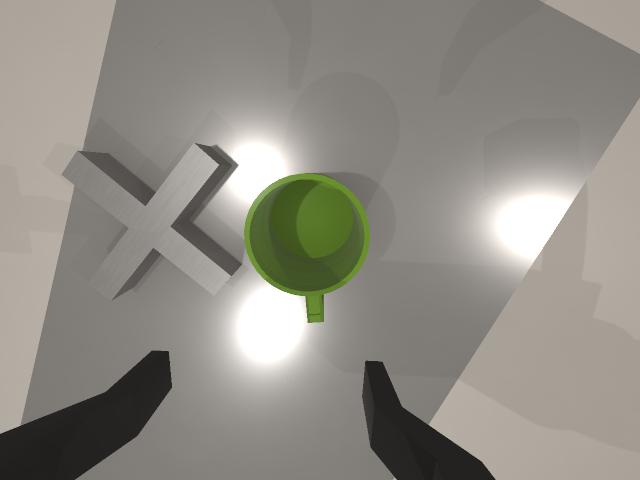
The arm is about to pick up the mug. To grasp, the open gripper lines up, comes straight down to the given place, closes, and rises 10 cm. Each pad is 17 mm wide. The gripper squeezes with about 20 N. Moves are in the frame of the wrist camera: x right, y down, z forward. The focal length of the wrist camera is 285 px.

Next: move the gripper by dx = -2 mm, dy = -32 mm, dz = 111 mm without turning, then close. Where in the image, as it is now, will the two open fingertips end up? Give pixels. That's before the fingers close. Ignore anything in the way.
[240, 266] and [339, 271]

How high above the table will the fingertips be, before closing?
43 mm

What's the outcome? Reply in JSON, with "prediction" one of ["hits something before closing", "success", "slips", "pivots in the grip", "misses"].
{"prediction": "hits something before closing"}
